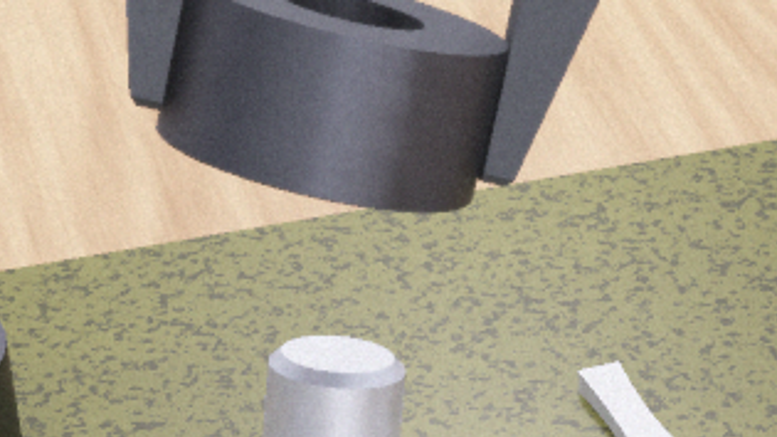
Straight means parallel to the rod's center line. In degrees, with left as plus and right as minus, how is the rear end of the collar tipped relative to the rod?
-7.8°
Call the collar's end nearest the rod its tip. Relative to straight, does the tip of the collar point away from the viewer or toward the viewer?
toward
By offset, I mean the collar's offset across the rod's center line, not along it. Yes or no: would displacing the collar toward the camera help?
No
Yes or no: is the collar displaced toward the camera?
Yes
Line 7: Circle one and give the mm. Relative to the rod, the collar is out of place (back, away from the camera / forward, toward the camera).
Forward, toward the camera, 7.5 mm
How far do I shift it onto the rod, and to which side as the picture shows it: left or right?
5.0 mm to the right
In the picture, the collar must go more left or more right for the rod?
More right
